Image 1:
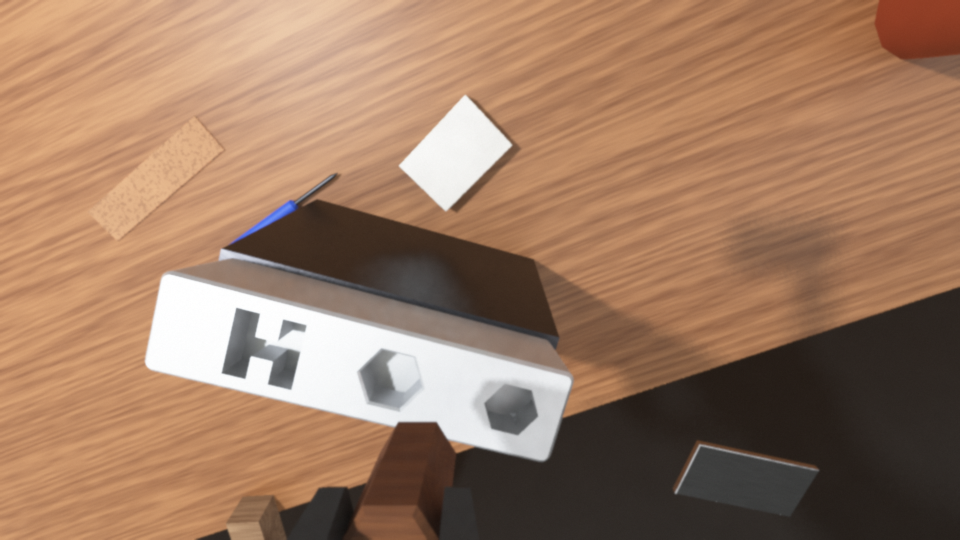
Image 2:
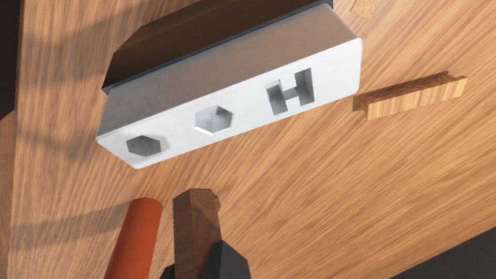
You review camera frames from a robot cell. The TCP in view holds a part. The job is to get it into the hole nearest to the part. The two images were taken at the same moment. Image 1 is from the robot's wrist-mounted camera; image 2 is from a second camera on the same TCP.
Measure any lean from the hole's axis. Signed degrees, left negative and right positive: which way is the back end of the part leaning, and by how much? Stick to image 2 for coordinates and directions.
+3°
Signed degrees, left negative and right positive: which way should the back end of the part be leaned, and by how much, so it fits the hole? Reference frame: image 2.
-3°
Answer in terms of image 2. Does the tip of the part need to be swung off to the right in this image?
Yes.
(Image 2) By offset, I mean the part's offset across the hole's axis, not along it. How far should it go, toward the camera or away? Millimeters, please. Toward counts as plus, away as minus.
+5.6 mm
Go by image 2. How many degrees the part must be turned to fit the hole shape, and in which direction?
16° clockwise
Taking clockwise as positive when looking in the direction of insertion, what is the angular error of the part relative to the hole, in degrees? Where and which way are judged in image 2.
-16°
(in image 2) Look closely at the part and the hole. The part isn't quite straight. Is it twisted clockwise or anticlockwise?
anticlockwise
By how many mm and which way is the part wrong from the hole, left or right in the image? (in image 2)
11.8 mm left
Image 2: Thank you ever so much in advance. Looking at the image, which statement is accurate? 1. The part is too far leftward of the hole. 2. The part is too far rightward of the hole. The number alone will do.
1
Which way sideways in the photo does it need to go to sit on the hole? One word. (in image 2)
right
